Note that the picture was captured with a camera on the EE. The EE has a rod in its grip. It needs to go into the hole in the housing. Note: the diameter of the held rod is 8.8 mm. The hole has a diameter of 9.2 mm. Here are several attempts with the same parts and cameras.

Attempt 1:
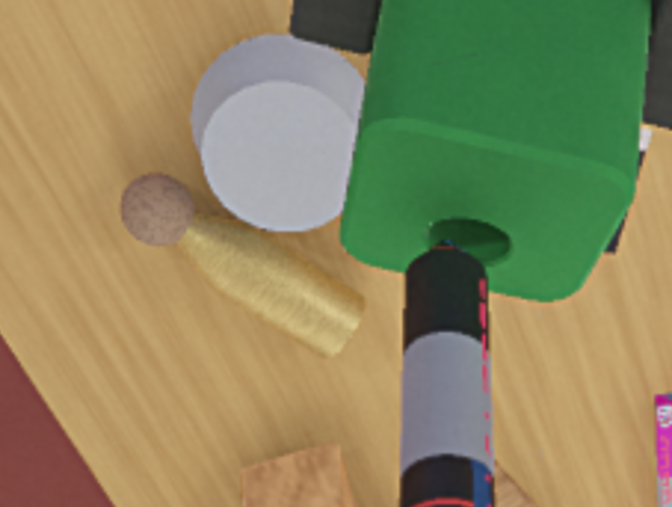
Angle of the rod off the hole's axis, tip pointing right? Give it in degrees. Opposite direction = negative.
-6
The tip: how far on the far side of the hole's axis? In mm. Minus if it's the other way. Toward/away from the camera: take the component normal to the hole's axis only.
-1.3
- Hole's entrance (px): (468, 243)
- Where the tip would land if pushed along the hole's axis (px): (447, 234)

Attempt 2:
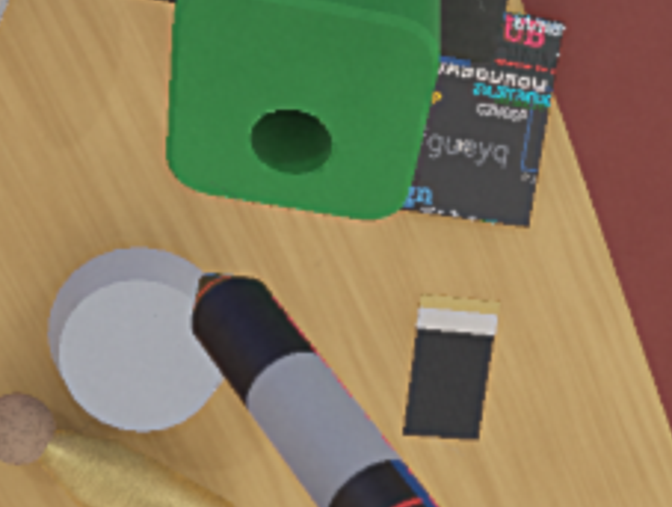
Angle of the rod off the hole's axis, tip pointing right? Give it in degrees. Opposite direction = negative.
-32
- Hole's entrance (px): (291, 144)
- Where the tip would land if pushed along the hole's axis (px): (228, 137)

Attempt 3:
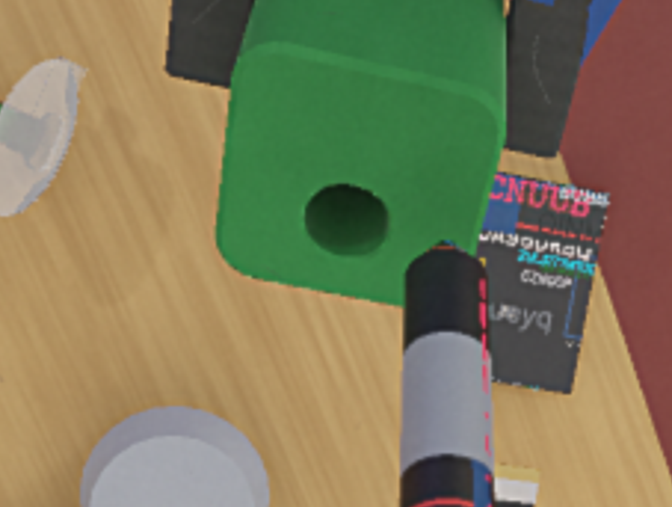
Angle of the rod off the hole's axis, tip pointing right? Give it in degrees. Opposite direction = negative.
-3
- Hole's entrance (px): (346, 223)
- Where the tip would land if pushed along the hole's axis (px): (446, 231)
